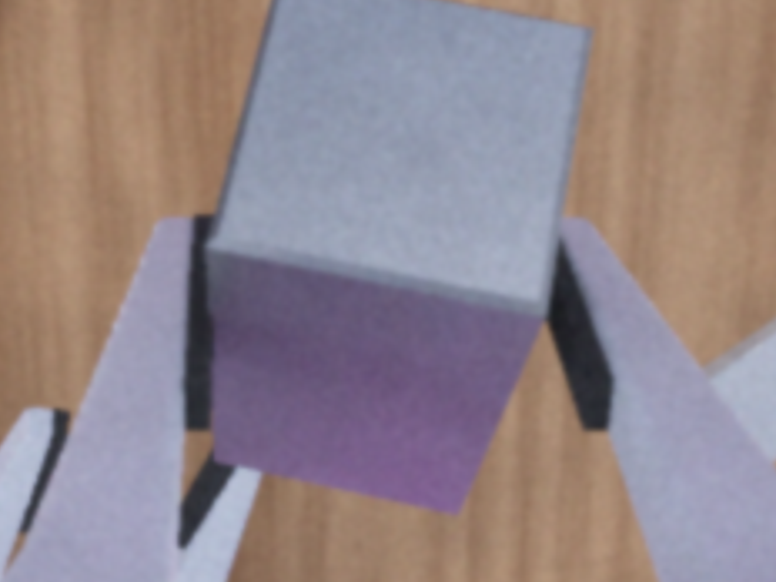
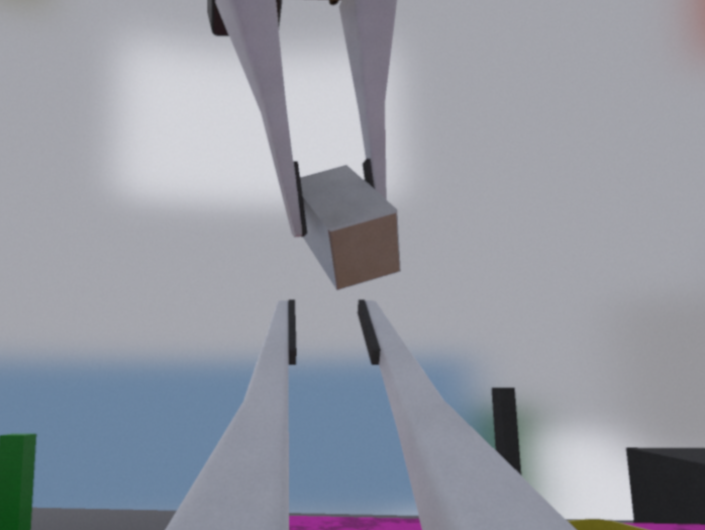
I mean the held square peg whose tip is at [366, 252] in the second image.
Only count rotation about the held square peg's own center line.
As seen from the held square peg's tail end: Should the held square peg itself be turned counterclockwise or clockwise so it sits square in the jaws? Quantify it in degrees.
13° counterclockwise

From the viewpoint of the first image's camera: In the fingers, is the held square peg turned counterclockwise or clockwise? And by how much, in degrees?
13° clockwise

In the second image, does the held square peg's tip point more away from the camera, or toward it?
Toward

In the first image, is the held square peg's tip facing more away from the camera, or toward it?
Away

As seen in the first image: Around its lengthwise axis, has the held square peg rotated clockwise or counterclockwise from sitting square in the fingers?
Clockwise
